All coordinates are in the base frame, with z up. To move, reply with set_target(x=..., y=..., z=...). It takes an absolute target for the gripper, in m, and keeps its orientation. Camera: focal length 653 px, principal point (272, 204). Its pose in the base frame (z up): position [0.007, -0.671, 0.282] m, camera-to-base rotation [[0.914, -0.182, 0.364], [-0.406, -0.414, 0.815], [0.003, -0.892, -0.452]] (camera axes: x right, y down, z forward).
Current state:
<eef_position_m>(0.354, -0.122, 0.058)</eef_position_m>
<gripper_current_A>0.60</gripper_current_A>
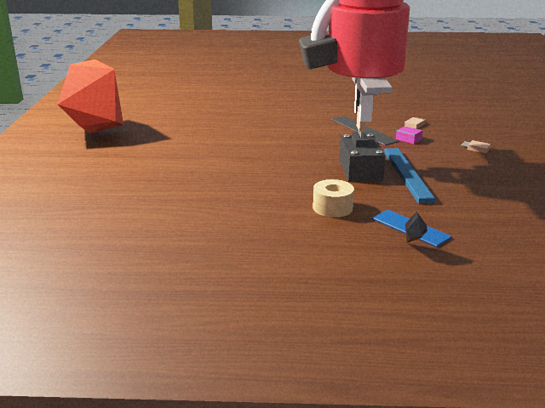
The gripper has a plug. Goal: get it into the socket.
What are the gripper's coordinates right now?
(0.354, -0.122, 0.058)
